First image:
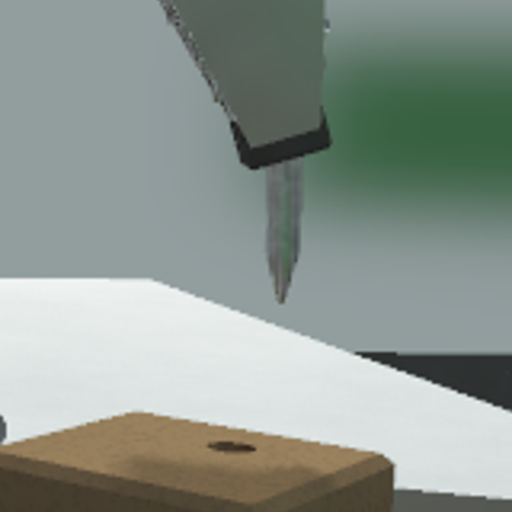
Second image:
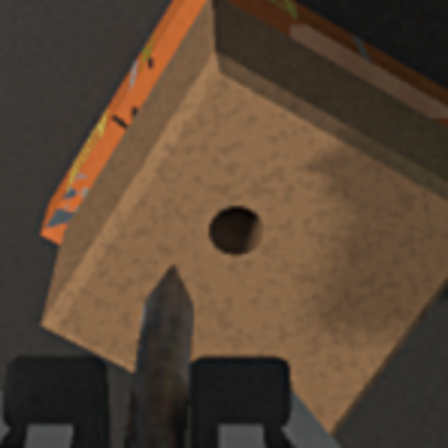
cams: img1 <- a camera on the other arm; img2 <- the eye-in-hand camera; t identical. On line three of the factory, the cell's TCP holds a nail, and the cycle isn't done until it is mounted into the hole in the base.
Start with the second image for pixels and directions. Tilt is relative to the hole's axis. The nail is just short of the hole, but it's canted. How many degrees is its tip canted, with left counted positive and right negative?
-2°
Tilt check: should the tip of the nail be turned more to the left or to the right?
left
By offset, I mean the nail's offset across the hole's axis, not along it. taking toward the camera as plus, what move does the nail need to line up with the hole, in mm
-5.4 mm
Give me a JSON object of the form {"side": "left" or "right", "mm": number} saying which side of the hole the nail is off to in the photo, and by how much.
{"side": "left", "mm": 6.3}
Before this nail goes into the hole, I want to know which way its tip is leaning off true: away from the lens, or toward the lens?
Toward the lens
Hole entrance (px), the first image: [231, 447]
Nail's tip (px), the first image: [280, 303]
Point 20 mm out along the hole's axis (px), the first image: [241, 283]
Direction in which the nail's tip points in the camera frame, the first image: [0.00, 0.99, 0.12]
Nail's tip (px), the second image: [173, 267]
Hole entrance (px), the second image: [236, 231]
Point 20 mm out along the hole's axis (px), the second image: [244, 336]
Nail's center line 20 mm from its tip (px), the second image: [158, 413]
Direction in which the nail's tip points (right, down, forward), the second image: [0.05, -0.35, 0.94]
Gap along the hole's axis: 17.1 mm
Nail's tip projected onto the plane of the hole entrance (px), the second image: [176, 186]
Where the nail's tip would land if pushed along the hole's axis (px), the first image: [272, 438]
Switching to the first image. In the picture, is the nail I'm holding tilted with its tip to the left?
No
